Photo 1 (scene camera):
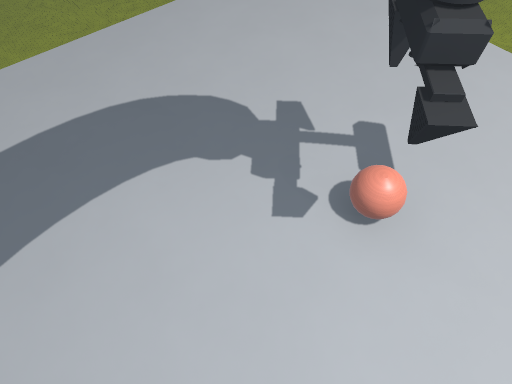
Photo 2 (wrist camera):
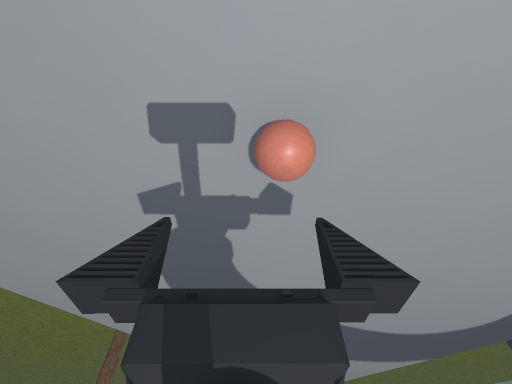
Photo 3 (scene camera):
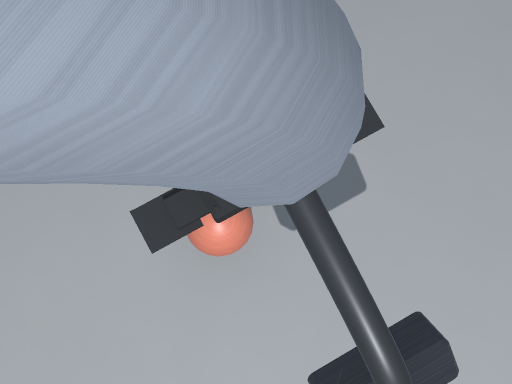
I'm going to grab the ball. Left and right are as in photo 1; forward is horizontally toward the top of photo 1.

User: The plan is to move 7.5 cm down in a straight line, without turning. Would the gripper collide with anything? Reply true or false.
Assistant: true
